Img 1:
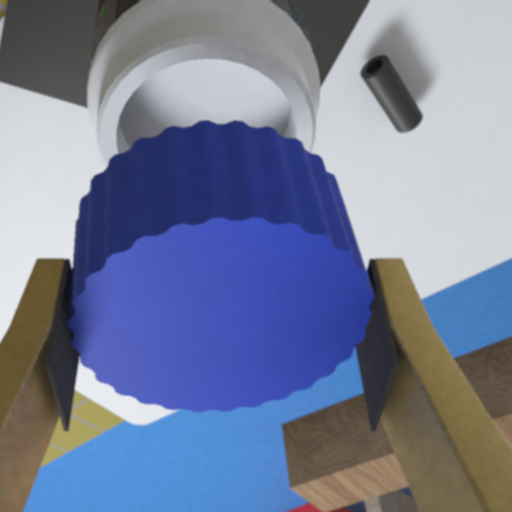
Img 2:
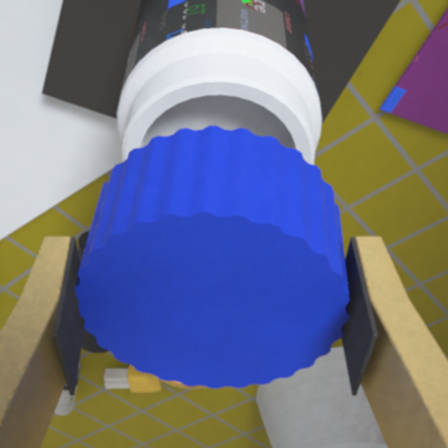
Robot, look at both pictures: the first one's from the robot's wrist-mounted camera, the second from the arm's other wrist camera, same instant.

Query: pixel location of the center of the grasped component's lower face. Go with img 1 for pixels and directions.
[210, 233]
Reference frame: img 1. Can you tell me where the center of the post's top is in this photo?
[206, 142]
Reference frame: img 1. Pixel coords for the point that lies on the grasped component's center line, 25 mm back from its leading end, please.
[222, 329]
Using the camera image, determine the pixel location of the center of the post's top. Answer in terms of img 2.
[217, 164]
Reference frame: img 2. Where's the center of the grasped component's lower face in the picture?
[217, 227]
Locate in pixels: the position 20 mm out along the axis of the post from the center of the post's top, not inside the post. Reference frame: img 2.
[216, 216]
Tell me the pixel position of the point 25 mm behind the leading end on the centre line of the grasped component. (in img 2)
[210, 313]
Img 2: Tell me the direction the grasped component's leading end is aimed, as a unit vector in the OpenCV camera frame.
[0.08, -0.73, 0.68]
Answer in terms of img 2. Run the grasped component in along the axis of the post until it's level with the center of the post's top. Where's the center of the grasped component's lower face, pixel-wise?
[219, 154]
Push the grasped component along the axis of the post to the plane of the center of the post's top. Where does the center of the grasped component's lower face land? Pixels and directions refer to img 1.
[205, 153]
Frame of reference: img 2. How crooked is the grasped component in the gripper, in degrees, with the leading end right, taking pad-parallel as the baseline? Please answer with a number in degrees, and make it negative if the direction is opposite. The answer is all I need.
4.4
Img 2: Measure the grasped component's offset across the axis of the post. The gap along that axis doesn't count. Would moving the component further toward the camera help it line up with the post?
No
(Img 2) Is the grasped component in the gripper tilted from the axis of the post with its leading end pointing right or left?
Right
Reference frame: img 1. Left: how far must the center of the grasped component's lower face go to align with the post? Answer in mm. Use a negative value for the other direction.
-0.4
